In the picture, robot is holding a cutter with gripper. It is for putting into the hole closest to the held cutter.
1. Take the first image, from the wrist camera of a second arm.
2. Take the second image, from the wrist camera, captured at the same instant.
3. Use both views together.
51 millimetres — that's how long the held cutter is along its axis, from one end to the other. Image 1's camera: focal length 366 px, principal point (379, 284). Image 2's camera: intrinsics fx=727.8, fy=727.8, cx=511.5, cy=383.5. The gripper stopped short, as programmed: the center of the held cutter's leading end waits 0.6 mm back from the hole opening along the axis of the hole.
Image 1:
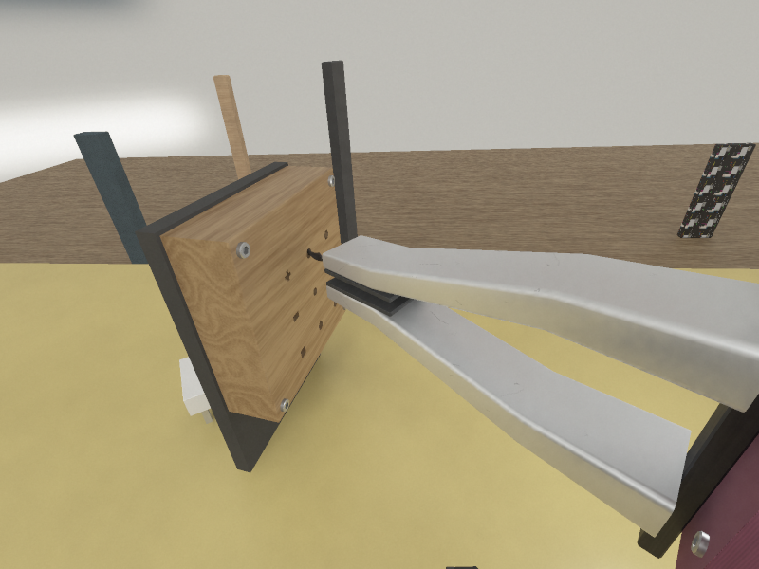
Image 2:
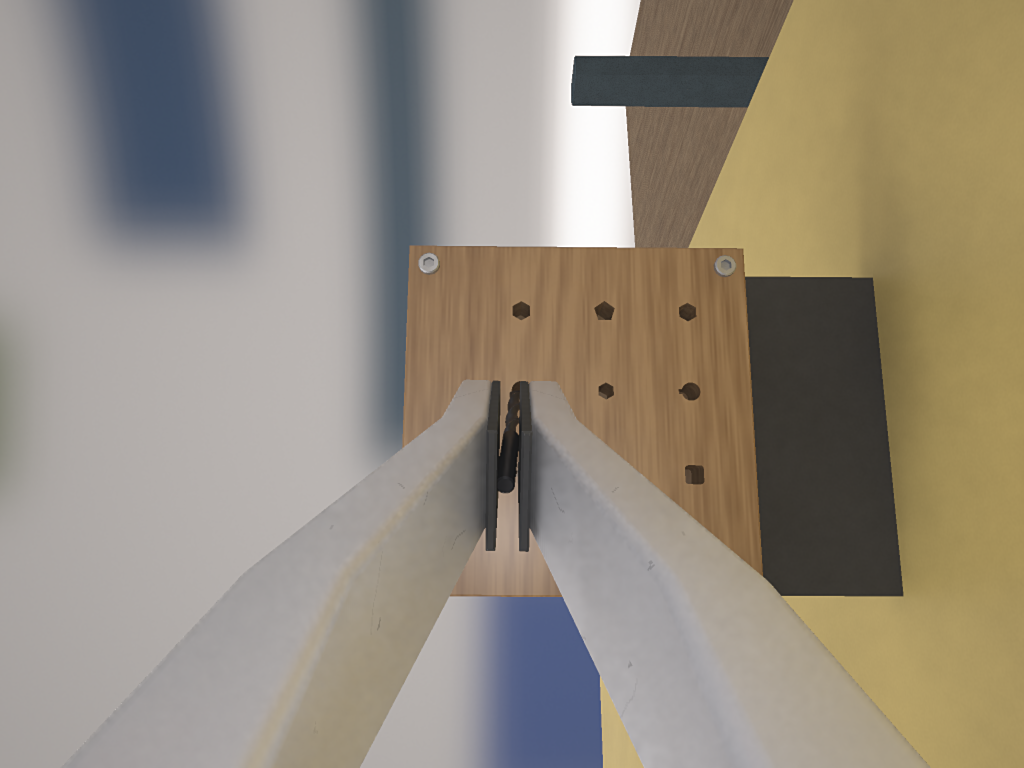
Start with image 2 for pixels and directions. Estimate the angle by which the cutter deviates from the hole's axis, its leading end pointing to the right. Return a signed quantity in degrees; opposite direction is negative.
+3

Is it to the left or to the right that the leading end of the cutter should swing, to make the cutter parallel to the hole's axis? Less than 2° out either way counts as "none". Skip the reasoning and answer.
Left

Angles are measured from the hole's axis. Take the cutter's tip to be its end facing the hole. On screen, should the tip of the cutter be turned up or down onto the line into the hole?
down

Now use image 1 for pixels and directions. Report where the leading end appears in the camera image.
(308, 252)

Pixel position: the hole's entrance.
(309, 253)

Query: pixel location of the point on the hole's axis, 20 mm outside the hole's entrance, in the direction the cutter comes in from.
(349, 257)

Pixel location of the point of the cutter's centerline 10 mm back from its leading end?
(321, 257)

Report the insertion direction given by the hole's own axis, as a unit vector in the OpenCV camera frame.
[-0.96, -0.11, 0.25]

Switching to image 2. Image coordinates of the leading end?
(516, 393)

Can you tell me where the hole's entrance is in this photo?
(521, 390)

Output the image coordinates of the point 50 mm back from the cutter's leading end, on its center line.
(505, 484)

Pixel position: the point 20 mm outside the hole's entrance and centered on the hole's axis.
(522, 373)

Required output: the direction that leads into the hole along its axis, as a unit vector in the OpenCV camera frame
[-0.01, 0.20, 0.98]

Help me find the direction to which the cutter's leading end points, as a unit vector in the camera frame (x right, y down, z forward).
[0.05, -0.33, 0.94]

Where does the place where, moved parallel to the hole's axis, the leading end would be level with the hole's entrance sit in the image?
(516, 393)

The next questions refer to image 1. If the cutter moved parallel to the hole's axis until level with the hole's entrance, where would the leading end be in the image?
(307, 252)

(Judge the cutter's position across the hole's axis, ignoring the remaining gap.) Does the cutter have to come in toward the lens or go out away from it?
out

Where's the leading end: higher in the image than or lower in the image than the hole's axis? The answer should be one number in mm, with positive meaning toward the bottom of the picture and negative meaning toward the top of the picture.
-0.5

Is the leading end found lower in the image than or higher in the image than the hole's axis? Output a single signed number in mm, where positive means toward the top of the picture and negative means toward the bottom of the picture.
+0.5
